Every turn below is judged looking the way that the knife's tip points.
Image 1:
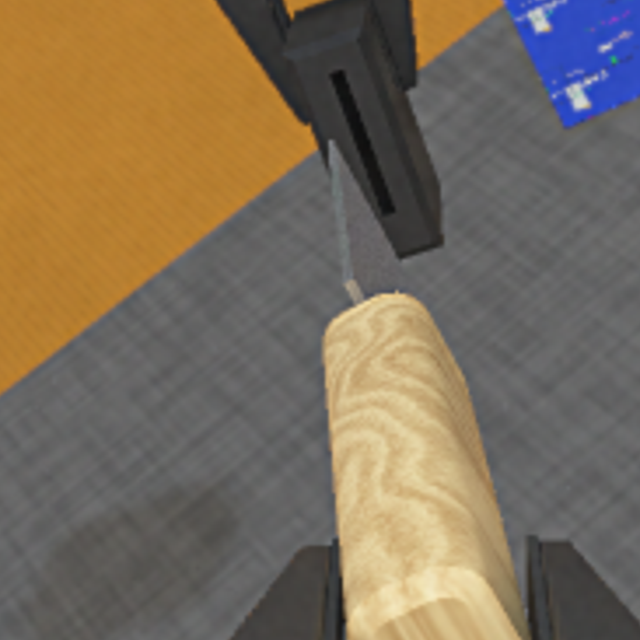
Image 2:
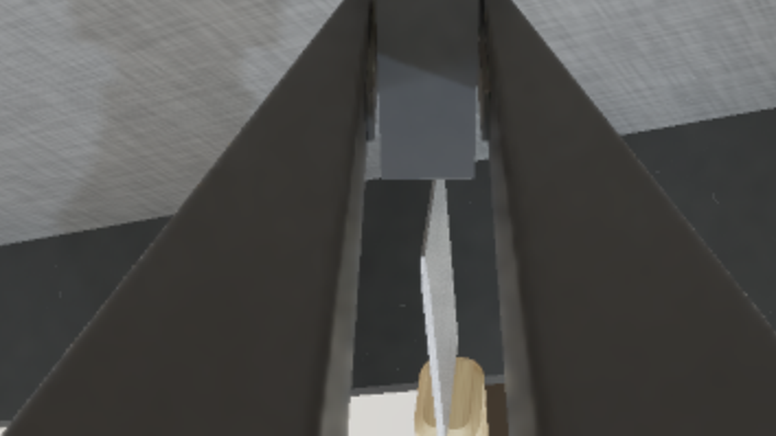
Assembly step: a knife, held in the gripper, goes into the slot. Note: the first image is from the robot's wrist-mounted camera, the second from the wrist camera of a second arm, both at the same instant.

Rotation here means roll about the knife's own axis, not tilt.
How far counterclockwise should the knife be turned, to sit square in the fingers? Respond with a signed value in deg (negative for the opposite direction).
-25

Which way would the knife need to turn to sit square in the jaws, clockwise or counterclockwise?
Clockwise
